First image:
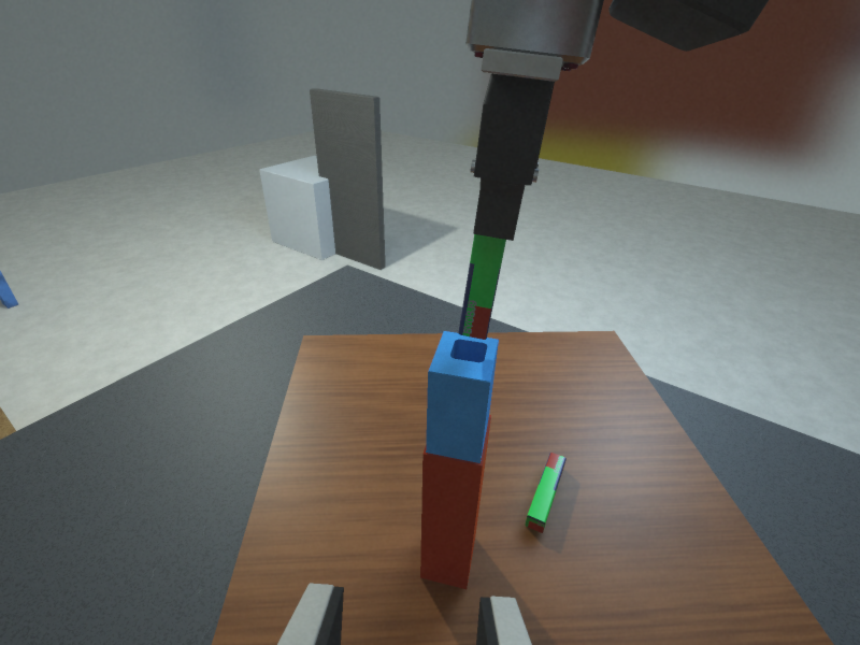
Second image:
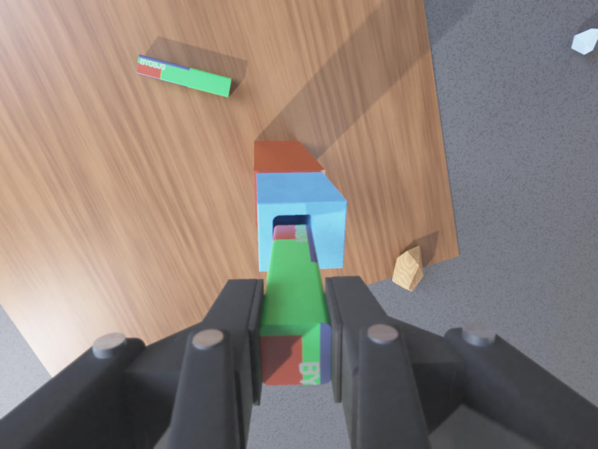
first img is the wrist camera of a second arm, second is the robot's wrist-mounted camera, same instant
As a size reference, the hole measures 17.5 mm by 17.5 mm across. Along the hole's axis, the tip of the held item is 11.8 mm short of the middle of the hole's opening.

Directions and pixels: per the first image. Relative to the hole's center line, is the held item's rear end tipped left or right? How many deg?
4 degrees right

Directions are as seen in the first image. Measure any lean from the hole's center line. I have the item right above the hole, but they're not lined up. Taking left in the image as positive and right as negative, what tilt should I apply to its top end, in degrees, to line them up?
4°

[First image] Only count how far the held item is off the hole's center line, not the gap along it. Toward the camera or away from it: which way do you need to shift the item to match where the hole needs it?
Toward

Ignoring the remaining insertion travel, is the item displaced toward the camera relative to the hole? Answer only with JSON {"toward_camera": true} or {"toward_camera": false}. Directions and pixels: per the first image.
{"toward_camera": false}

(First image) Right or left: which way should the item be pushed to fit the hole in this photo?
It should be pushed to the left.

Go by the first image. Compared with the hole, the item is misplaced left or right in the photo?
Right

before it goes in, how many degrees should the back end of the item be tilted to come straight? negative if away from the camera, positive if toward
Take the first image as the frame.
+5°

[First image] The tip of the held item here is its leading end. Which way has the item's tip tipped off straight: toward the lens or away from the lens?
Toward the lens, by 5°.
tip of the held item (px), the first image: [473, 330]
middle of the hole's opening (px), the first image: [469, 350]
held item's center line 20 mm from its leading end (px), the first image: [480, 294]
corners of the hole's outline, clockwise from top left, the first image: [455, 338], [488, 343], [483, 363], [449, 357]
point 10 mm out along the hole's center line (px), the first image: [470, 334]
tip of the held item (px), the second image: [293, 242]
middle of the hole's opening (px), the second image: [293, 234]
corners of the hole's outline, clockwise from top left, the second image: [272, 215], [315, 214], [313, 253], [272, 254]
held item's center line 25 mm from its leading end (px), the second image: [294, 268]
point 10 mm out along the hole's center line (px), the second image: [296, 244]
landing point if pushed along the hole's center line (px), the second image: [290, 231]
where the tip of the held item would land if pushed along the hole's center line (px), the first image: [472, 349]
